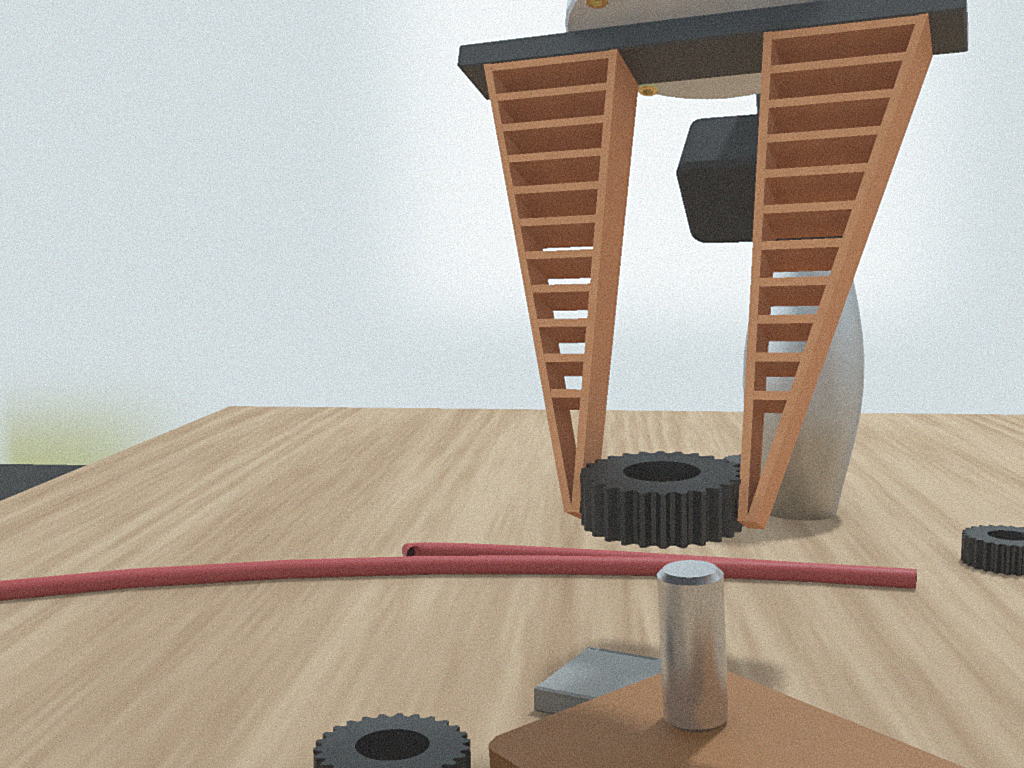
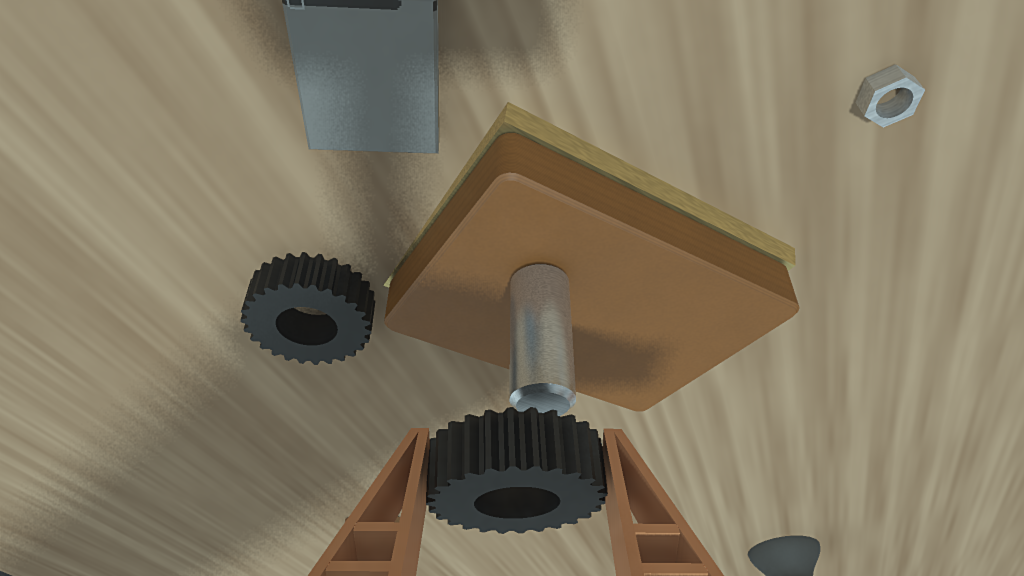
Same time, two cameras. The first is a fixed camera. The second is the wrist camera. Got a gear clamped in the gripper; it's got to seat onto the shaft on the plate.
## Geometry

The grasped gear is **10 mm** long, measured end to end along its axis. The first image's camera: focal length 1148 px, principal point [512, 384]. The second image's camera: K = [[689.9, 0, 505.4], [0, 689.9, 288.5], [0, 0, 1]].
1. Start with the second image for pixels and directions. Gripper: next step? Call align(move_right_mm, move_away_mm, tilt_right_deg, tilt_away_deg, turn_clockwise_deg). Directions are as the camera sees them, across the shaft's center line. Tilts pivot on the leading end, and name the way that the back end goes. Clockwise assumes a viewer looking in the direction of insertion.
align(5.3, 0.5, -2, -1, 0)
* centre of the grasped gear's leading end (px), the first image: [661, 522]
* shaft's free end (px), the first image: [690, 568]
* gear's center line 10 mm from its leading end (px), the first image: [661, 472]
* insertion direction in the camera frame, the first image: [0.06, 0.99, 0.16]
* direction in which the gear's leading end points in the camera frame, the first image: [0.03, 0.98, 0.19]
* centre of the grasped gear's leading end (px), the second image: [514, 448]
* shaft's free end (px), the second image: [542, 406]
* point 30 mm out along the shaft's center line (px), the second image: [547, 568]
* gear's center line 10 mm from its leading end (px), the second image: [517, 501]
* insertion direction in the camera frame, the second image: [0.01, -0.78, 0.63]
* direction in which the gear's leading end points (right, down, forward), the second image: [-0.03, -0.79, 0.61]
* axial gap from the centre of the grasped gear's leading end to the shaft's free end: 9 mm
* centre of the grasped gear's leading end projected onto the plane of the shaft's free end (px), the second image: [515, 405]
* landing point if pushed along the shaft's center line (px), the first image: [663, 566]
